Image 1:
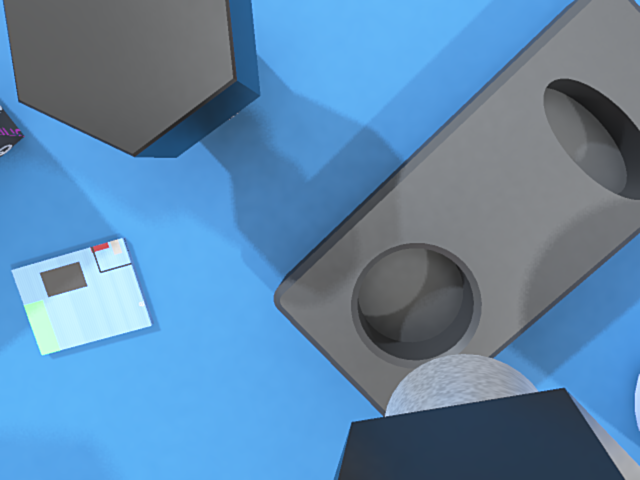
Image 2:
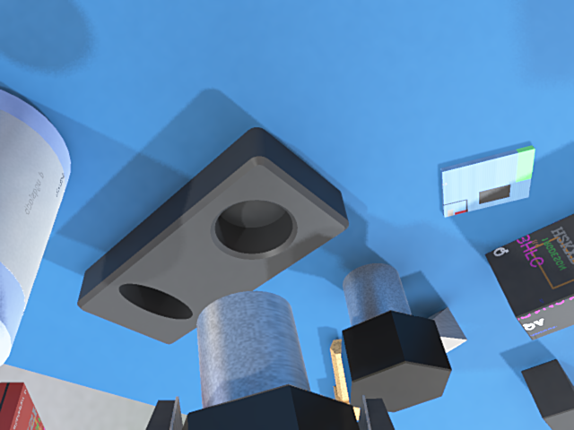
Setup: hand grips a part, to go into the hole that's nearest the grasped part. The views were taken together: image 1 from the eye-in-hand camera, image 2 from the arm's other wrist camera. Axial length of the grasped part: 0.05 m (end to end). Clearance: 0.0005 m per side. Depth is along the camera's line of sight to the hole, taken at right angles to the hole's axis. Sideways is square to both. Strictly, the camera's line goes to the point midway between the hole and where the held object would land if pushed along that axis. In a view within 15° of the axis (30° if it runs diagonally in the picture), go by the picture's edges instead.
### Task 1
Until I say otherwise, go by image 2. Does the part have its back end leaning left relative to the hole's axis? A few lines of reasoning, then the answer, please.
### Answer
Tip at x=245, y=320
20 mm back along its center line: x=256, y=392
If it were straight, that would be at x=248, y=393
The difference has a component of 8.2 px right
At about 4.28 px/mm, that's 8.2 / 4.28 = 1.9 mm
Its back end leans asin(1.9 / 20) = 5° that way, so its tip points left
So: No

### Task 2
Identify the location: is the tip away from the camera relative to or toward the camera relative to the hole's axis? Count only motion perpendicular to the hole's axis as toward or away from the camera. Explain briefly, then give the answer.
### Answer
Image 2: tip at x=245, y=320, hole at x=254, y=231
Image 1: tip at x=466, y=432, hole at x=415, y=306
Let g be the gap along the axis, d the offset away from image 2's camera, and s the offset to the right in image 2
s ≈ -3.9 mm
In image 2 it looks 23.1 mm out along the axis: 0.73 g + 0.68 d + 0.01 s = 23.1
In image 1 it looks 20.6 mm out along the axis: 0.28 g - 0.89 d - 0.35 s = 20.6
Solving: g = 40.1 mm, d = -9.0 mm
So: Toward

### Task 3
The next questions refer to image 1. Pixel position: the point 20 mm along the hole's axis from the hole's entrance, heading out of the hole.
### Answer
x=426, y=334

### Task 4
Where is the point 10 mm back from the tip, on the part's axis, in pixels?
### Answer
x=473, y=468

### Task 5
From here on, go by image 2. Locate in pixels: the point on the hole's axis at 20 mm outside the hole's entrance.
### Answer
x=257, y=279

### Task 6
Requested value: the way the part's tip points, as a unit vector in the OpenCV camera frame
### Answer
[-0.19, -0.70, 0.69]

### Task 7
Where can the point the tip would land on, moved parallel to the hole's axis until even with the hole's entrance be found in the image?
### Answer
x=241, y=212

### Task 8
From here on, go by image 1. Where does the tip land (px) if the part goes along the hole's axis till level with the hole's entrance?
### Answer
x=432, y=346
